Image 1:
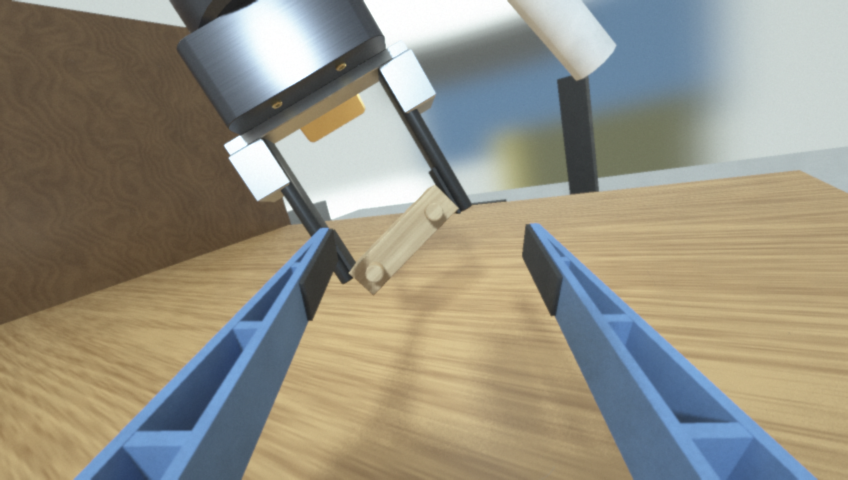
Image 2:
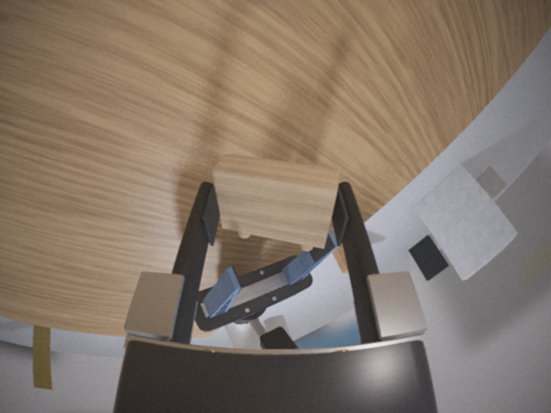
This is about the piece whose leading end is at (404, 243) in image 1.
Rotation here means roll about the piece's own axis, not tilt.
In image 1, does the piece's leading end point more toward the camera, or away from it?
Toward

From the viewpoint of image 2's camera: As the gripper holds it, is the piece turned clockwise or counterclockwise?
Clockwise
